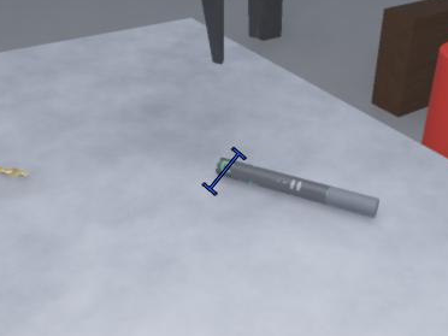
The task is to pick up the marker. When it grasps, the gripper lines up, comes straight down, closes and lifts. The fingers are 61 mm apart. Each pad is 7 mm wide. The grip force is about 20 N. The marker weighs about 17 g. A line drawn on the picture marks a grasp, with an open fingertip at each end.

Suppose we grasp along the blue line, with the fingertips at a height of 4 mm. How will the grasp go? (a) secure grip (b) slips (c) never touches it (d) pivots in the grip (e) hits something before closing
a
